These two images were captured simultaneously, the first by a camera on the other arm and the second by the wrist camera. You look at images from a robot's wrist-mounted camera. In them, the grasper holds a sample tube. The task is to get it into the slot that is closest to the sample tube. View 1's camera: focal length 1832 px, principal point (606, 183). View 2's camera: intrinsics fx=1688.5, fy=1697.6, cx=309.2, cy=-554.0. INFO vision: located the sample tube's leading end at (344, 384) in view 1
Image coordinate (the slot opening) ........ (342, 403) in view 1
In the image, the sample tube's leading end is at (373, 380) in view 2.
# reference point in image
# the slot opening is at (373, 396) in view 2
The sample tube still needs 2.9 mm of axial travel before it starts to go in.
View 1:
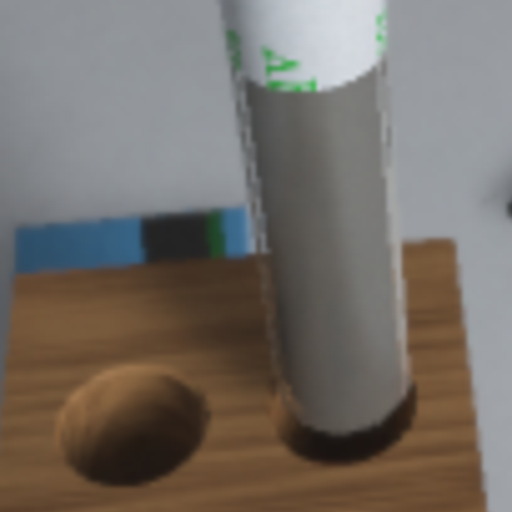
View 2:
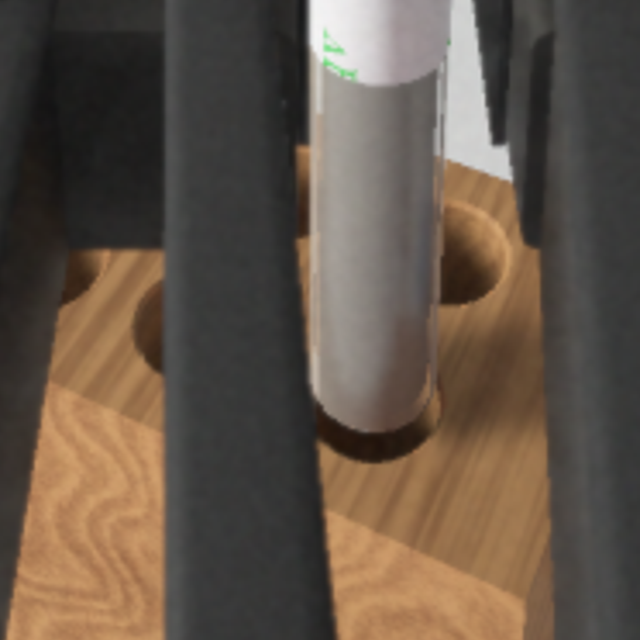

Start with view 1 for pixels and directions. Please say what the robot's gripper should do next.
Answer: It's lined up and straight, so push it straight in.
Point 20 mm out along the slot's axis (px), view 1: (328, 275)
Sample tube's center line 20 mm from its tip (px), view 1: (329, 253)
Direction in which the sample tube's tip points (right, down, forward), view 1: [-0.03, 0.70, 0.71]
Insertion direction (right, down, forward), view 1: [-0.03, 0.70, 0.71]
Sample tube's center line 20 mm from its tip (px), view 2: (376, 242)
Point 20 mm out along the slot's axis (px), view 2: (375, 259)
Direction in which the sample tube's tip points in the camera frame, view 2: [0.00, 0.93, 0.38]
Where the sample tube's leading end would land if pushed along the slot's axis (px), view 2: (373, 400)
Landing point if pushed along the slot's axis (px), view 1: (345, 402)
